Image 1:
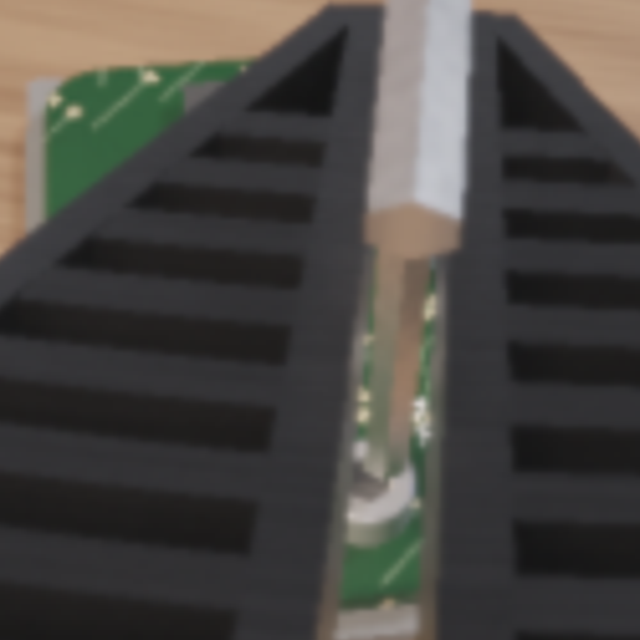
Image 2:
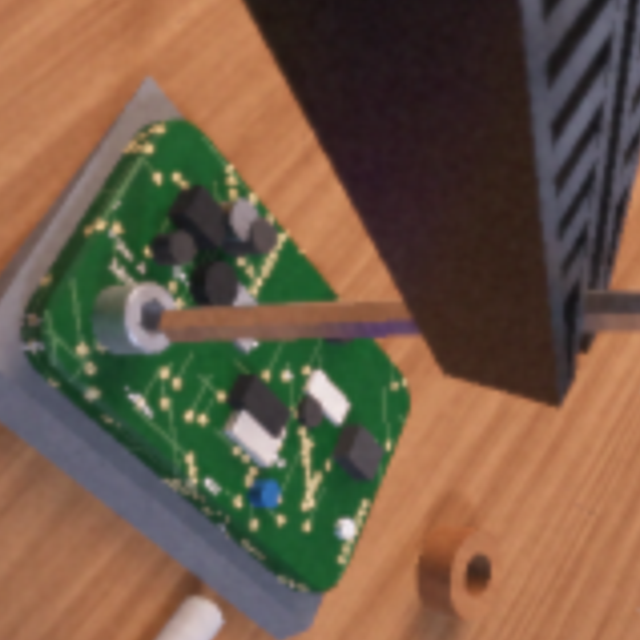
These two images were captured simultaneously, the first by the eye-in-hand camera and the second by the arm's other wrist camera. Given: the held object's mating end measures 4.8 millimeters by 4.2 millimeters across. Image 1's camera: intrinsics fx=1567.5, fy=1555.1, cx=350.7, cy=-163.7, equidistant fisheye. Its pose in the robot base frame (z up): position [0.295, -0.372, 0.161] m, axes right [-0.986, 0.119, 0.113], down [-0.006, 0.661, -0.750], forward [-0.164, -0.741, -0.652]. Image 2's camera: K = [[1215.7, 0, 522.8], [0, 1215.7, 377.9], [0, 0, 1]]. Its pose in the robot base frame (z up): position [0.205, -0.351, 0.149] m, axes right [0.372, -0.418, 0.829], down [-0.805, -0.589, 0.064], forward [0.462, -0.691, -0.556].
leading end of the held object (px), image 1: (385, 461)
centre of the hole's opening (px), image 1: (368, 479)
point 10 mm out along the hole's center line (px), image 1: (370, 436)
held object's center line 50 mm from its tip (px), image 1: (412, 161)
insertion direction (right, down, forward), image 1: [-0.01, 0.75, 0.66]
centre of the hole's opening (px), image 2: (154, 318)
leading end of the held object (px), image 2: (171, 324)
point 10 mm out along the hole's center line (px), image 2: (208, 314)
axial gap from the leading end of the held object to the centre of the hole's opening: 4.4 mm
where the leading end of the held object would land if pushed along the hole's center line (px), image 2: (147, 326)
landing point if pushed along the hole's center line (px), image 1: (384, 480)
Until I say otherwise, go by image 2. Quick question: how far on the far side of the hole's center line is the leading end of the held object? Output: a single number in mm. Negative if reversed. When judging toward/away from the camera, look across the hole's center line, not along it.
-1.3
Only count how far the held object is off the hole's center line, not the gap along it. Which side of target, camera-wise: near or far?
Near.
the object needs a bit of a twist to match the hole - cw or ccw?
ccw
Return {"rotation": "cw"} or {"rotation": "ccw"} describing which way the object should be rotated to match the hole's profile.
{"rotation": "ccw"}
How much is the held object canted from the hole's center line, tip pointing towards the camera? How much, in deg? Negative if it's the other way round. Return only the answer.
0
